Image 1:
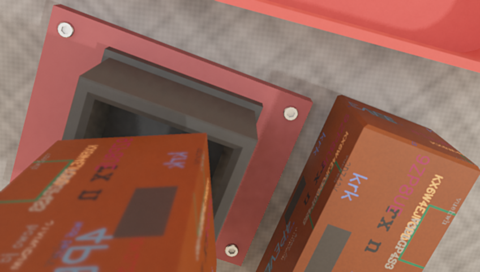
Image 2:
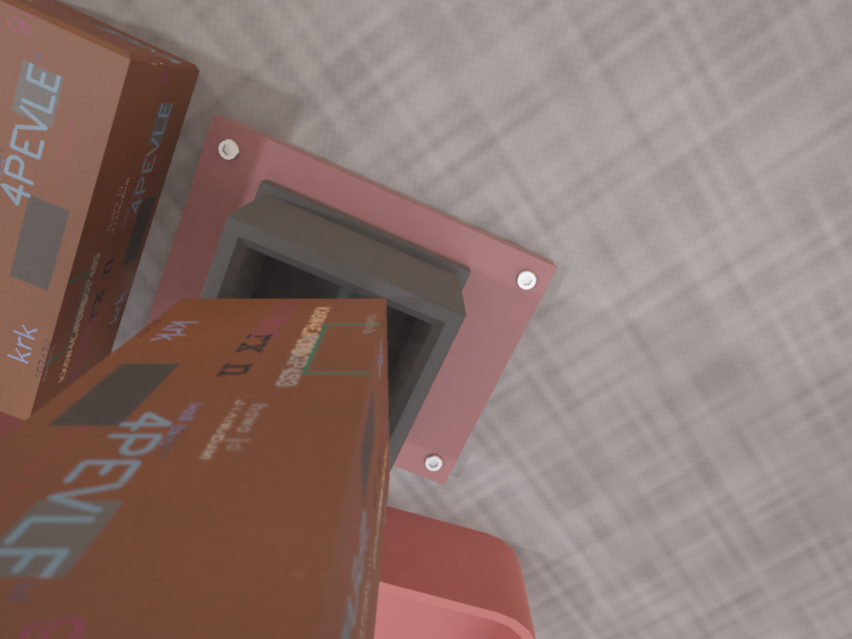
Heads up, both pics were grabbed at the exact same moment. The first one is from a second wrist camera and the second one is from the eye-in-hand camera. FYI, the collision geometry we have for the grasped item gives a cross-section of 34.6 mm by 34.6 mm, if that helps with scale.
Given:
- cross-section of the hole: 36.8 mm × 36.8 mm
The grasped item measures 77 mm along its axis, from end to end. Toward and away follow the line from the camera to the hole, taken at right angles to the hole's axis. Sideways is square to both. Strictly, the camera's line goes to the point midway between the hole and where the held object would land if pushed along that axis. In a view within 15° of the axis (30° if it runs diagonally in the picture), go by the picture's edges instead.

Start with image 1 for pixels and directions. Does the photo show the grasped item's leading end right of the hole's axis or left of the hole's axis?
right
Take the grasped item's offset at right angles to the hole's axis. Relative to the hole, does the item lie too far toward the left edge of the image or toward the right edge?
It lies too far toward the right edge.
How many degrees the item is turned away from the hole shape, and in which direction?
24° counterclockwise
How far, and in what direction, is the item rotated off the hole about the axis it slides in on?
24 degrees counterclockwise
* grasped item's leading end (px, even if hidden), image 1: (141, 202)
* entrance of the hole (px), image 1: (142, 189)
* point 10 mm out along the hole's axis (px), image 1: (134, 207)
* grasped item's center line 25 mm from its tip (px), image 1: (116, 260)
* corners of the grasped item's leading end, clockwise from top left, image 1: (63, 142), (203, 135), (212, 257), (85, 263)
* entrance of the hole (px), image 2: (305, 374)
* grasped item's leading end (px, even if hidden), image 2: (292, 389)
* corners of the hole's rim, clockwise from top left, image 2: (244, 248), (433, 327), (359, 484), (184, 418)
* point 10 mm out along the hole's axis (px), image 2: (295, 396)
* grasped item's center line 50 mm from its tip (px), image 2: (196, 590)
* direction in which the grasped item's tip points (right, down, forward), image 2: [0.00, -0.32, 0.95]
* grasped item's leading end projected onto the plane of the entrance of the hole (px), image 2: (299, 373)
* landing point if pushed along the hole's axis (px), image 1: (147, 189)
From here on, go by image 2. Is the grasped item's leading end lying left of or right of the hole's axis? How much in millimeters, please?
left, 1.0 mm
